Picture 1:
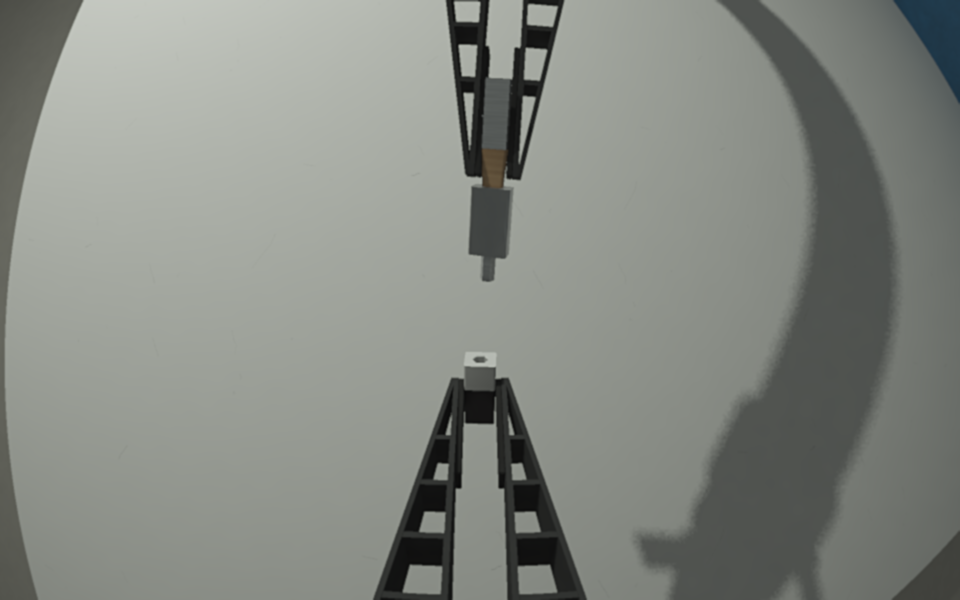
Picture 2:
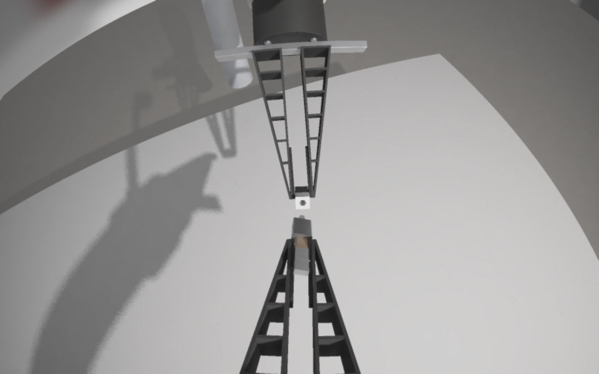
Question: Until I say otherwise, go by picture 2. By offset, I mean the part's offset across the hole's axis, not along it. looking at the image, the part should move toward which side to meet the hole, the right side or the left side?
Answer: the right side
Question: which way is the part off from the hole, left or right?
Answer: left
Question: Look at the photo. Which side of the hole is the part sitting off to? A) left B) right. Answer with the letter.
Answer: A
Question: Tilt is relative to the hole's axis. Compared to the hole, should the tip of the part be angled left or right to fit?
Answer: Left.
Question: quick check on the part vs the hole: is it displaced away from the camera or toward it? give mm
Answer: toward the camera, 2 mm
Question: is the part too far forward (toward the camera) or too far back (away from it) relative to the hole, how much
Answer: too far forward, 2 mm
